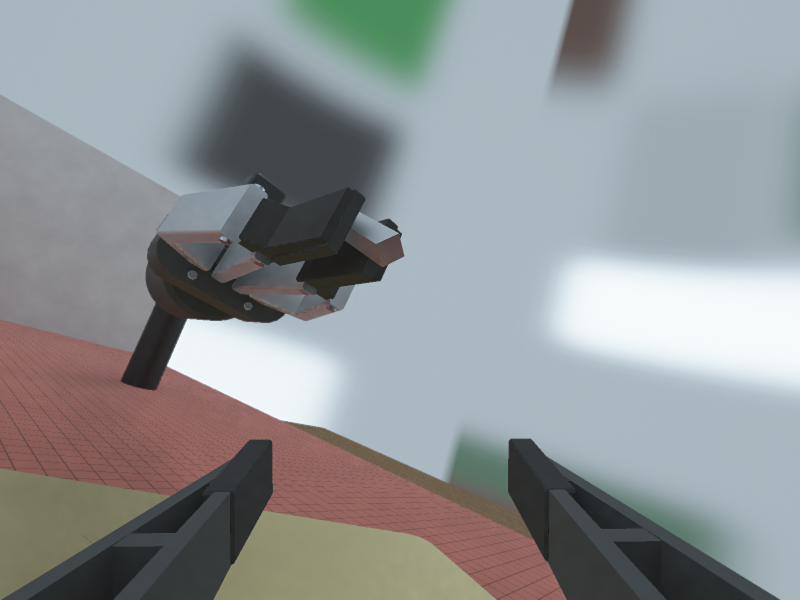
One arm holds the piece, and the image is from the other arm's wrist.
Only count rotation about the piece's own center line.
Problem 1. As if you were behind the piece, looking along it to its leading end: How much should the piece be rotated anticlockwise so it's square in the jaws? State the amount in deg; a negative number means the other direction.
-32
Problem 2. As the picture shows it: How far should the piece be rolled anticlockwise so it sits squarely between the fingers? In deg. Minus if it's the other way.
32
